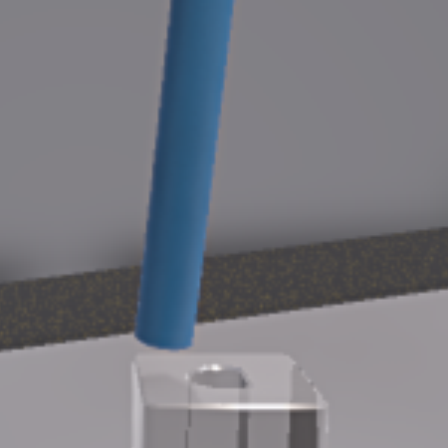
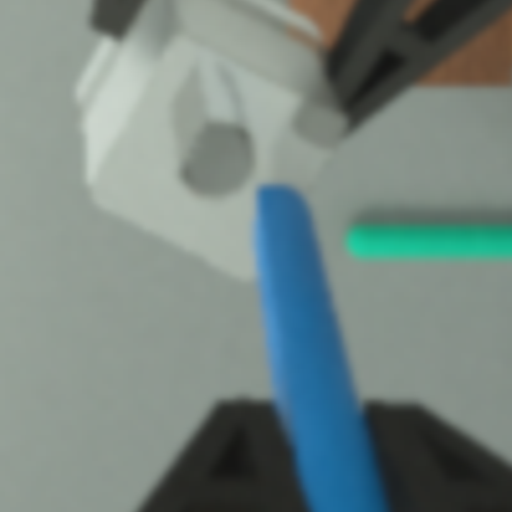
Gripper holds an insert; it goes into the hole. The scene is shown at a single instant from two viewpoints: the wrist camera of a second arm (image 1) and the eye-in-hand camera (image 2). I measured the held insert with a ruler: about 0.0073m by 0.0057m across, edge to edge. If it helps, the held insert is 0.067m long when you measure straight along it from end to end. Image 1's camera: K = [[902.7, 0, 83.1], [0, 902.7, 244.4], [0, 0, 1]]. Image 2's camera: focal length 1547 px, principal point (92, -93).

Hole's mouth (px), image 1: (223, 376)
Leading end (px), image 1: (164, 341)
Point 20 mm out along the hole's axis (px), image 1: (229, 211)
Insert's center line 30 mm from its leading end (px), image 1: (192, 92)
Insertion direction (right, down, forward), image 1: [-0.01, 0.99, 0.16]
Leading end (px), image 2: (275, 216)
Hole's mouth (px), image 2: (217, 159)
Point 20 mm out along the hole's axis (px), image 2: (234, 239)
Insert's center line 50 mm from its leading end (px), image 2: (318, 451)
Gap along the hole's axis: 3.9 mm
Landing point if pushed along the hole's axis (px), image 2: (270, 201)
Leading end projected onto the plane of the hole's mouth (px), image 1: (163, 372)
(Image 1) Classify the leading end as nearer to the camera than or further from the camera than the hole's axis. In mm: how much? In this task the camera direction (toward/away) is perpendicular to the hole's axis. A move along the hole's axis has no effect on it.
Further, 0.4 mm
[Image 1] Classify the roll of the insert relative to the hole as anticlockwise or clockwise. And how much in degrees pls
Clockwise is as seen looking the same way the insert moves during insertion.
Anticlockwise, 27.4 degrees
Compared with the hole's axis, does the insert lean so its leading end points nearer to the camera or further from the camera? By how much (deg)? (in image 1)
Further, 1.4 degrees
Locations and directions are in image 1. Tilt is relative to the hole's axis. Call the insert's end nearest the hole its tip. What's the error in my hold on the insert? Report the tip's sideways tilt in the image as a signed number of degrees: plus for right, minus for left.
-5.0°
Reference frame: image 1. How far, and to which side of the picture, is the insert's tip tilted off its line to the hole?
5.0° to the left
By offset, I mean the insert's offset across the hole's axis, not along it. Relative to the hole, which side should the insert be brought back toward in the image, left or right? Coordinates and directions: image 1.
Right
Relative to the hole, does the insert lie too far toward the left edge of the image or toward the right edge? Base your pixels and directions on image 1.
It lies too far toward the left edge.
